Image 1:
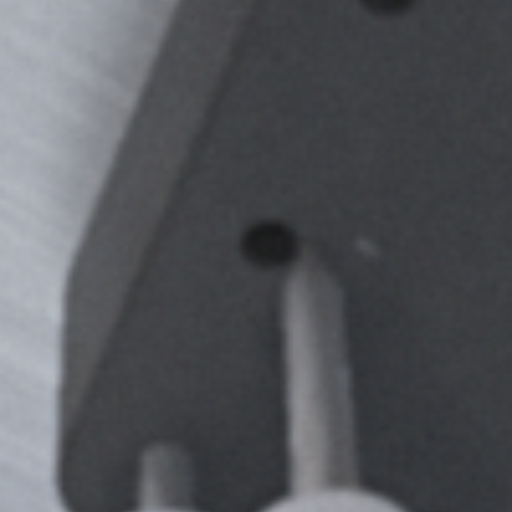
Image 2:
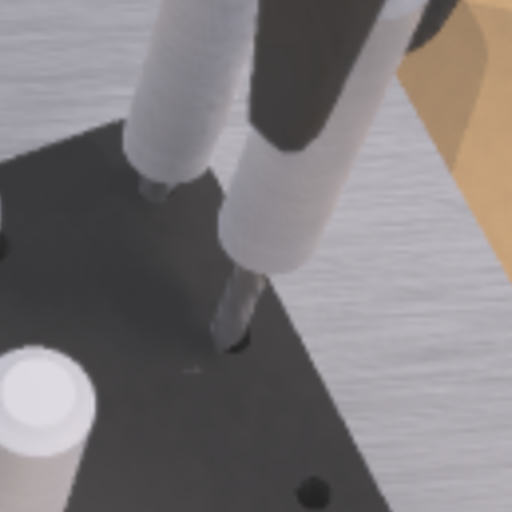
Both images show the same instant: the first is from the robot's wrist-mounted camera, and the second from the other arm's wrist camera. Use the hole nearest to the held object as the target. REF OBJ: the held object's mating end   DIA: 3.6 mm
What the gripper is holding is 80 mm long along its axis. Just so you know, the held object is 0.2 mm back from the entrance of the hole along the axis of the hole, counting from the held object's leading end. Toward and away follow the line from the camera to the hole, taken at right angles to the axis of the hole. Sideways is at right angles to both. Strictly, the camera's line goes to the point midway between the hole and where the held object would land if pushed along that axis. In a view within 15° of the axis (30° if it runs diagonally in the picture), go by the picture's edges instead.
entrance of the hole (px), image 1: x=269, y=244
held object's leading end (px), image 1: x=308, y=244
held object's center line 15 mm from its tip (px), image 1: x=319, y=394
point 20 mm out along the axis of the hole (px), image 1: x=279, y=450
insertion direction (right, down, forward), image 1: [-0.02, -0.67, 0.74]
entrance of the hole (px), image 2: x=233, y=337
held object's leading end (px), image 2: x=218, y=350
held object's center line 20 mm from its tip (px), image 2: x=251, y=270
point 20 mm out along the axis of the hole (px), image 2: x=266, y=255
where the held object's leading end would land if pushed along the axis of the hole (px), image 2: x=218, y=351
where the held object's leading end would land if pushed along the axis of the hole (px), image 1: x=308, y=242

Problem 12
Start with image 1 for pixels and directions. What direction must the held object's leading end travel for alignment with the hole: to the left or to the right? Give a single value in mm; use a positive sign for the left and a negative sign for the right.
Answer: 2.5

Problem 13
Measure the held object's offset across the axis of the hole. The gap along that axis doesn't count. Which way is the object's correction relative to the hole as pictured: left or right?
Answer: Left
